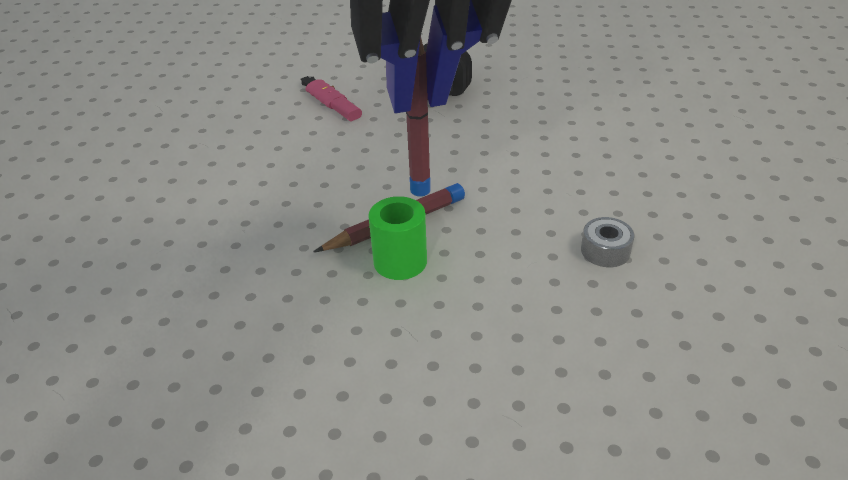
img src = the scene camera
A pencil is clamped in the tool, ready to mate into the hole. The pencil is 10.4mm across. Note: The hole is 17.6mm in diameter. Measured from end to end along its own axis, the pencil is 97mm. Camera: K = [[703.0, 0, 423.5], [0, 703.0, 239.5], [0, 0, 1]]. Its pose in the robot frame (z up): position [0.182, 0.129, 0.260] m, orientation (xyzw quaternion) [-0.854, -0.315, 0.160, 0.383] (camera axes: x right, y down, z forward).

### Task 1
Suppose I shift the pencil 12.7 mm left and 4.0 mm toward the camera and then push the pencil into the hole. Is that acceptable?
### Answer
Yes. It's already straight, so go ahead.
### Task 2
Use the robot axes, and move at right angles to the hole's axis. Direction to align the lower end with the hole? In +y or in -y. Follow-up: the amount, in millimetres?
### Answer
-y, 11.8 mm
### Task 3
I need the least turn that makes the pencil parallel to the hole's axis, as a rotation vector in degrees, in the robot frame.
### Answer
[0, 0, 0]
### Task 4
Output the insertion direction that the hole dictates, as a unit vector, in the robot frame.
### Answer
[0.00, 0.00, -1.00]
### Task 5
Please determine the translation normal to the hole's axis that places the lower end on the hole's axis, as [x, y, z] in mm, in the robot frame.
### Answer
[-6.3, -11.8, 0.0]
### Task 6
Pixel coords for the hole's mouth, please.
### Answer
[396, 213]
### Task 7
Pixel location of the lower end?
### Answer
[420, 191]
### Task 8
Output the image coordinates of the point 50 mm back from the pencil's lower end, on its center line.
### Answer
[416, 105]
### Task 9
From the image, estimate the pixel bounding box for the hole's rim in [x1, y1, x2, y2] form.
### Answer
[379, 202, 413, 224]
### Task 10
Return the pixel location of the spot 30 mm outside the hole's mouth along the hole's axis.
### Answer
[393, 165]
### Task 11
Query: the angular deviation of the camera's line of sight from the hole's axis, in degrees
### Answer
51°
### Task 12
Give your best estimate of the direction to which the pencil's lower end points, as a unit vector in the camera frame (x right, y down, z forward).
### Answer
[0.03, 0.75, 0.66]
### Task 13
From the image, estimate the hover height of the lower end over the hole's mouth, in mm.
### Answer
9.9 mm
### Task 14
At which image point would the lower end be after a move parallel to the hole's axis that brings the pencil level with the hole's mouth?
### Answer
[421, 206]
